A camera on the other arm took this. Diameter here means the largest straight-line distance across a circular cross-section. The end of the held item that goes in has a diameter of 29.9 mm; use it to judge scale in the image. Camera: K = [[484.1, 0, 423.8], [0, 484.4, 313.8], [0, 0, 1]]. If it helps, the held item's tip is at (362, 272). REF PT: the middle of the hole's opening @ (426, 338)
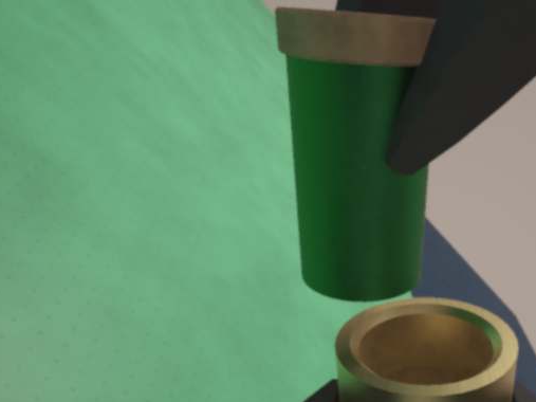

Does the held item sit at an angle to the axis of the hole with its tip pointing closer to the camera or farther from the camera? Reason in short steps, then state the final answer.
If it were straight, the held item would be seen about 66° from end-on
It's seen about 63° from end-on
Its back end leans 66 - 63 = 3° closer to the camera, so its tip points farther from the camera
Final answer: Farther
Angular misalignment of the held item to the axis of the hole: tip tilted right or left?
Left
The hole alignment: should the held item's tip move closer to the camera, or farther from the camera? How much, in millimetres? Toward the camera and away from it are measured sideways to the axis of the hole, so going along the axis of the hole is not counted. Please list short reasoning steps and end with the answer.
Tip at (362, 272), hole at (426, 338)
Gap along the axis ≈ 11.0 mm
Pushed straight in, it lands at (364, 310)
Its miss has a component of 30.1 px farther from the camera
Scale that way ≈ 1.99 px/mm
Offset = 30.1 / 1.99 = 15.1 mm
Final answer: 15.1 mm closer
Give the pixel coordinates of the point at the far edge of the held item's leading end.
(364, 247)
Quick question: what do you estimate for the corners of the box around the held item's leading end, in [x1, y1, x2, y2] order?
[301, 247, 420, 302]
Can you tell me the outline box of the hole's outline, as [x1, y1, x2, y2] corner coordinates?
[358, 307, 494, 379]
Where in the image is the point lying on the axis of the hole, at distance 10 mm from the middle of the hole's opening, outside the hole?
(427, 301)
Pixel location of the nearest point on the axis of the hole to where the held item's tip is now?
(427, 298)
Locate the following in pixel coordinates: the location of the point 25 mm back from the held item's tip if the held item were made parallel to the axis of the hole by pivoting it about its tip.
(356, 171)
